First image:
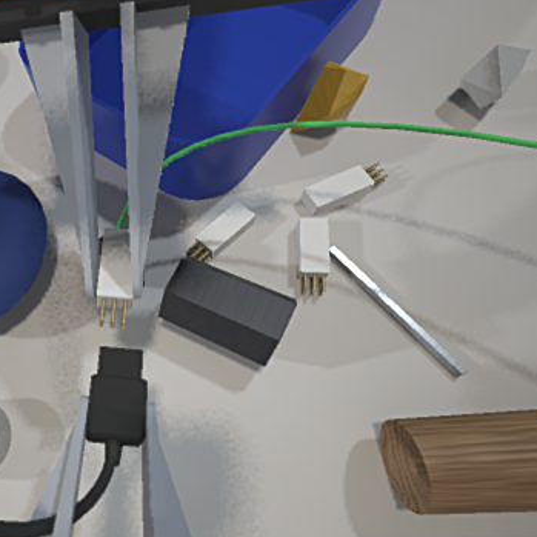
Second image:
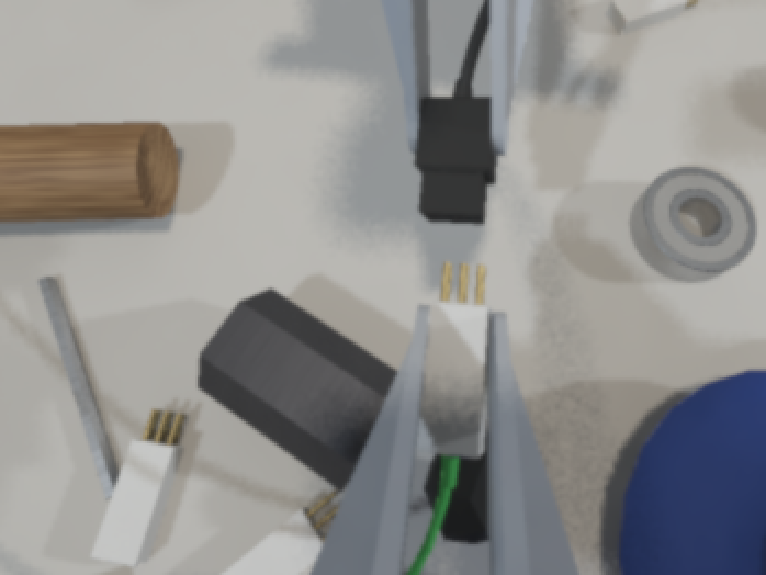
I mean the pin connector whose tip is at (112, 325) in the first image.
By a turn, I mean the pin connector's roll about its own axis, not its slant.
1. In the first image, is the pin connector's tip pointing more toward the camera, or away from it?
Toward
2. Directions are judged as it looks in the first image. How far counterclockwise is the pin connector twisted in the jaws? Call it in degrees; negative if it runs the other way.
-11
